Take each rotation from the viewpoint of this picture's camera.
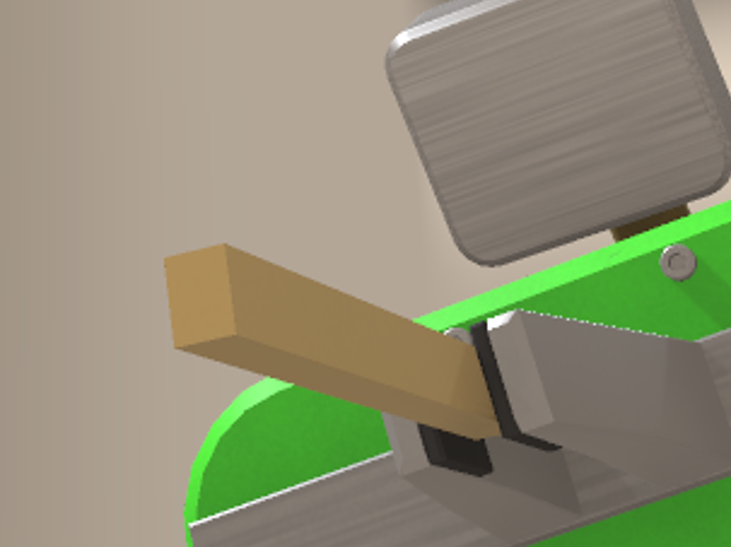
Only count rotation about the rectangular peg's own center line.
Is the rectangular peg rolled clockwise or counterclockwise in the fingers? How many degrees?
8° clockwise

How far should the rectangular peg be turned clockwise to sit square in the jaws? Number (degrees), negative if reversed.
-8
